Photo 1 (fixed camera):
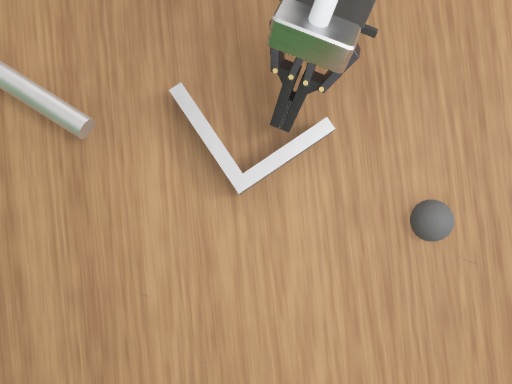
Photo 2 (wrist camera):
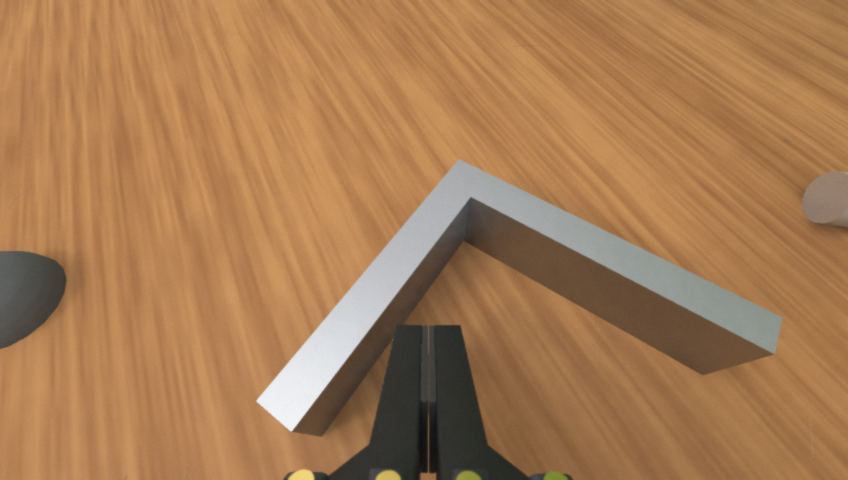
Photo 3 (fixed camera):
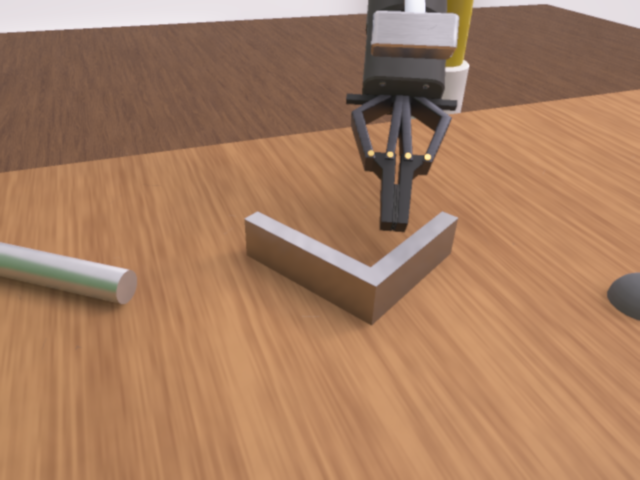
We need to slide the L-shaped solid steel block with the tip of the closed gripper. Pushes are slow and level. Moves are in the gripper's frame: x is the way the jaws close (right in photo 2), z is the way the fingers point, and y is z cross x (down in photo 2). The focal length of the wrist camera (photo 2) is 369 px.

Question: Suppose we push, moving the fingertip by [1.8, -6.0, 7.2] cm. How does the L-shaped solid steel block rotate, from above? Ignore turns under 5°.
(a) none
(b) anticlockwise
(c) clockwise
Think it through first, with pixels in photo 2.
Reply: The push goes from [428, 356] to [468, 143].
In photo 2, it goes mostly up.
The center of mass is at [492, 280]. Projected to the push's height, it's at [498, 265].
The push's line passes left of the center of mass.
Pushing up, left of the center of mass, turns it clockwise.
Answer: c

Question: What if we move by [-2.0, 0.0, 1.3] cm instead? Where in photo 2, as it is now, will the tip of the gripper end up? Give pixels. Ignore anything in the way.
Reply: [373, 333]

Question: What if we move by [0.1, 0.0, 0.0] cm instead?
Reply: [431, 356]

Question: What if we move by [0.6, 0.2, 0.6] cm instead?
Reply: [446, 350]

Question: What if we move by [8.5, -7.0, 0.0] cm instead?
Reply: [760, 128]
